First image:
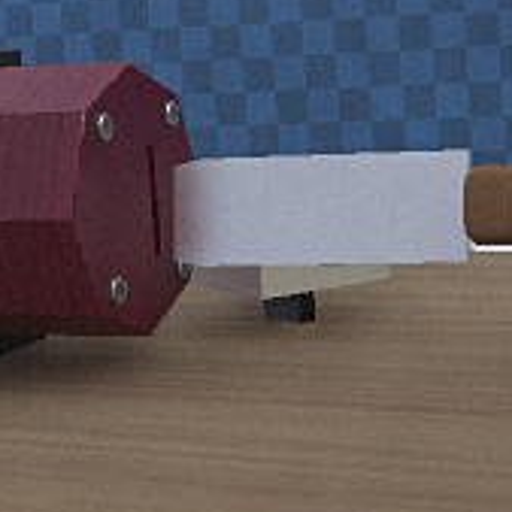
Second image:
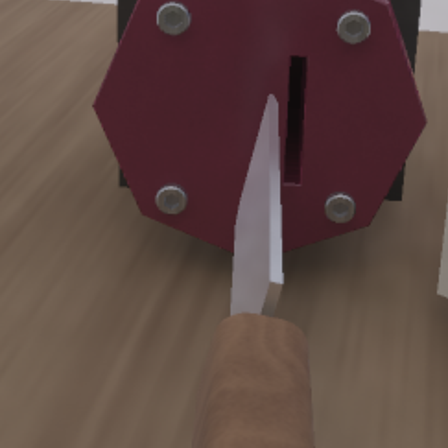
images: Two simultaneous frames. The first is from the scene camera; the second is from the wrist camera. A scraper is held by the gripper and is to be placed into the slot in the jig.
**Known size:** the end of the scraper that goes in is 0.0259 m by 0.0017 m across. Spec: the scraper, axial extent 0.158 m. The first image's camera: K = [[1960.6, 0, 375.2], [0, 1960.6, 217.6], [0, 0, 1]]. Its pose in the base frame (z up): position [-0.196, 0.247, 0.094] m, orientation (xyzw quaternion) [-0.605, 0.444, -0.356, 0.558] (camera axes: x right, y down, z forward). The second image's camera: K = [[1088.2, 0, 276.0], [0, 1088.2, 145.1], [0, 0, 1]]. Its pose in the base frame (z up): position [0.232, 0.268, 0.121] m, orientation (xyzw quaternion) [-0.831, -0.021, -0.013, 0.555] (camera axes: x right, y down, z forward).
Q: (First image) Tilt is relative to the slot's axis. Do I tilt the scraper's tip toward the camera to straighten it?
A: No.
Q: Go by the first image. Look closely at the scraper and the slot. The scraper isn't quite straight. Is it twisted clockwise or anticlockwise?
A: clockwise
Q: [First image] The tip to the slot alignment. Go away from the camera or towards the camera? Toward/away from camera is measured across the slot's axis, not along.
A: Away
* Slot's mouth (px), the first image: [154, 201]
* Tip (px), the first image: [175, 213]
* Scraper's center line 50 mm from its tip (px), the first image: [368, 208]
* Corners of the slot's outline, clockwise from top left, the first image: [147, 146], [153, 144], [162, 254], [156, 257]
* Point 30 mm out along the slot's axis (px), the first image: [265, 198]
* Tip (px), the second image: [256, 148]
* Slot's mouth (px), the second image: [295, 122]
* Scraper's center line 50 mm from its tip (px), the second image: [253, 274]
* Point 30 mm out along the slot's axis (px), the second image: [294, 183]
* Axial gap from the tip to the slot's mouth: 9.2 mm
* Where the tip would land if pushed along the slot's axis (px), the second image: [258, 130]
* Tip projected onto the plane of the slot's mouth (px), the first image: [141, 214]
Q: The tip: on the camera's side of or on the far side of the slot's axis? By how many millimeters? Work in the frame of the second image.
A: Far side, 2.3 mm
